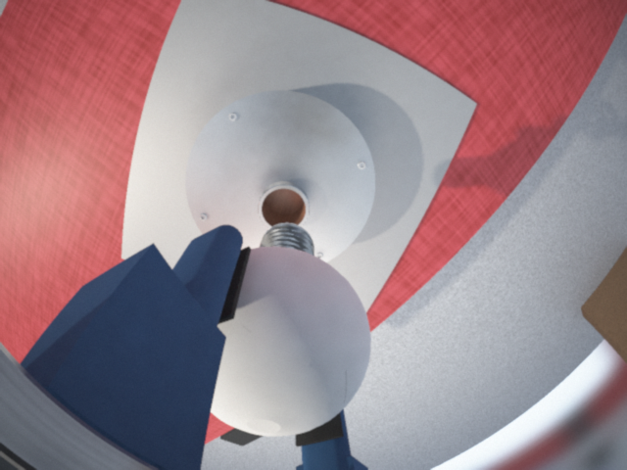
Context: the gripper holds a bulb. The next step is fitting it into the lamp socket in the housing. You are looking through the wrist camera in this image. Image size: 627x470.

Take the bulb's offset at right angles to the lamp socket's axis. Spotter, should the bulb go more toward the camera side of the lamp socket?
Yes

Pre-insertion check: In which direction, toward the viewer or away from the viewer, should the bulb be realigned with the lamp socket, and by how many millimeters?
Toward the viewer, 2.2 mm

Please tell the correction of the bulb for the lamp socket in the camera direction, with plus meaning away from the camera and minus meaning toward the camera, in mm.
-2.2 mm

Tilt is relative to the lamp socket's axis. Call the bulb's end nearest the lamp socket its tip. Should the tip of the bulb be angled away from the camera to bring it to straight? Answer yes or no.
yes

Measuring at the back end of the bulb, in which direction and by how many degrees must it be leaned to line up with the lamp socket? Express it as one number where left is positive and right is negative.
-3.3°

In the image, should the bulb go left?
Yes
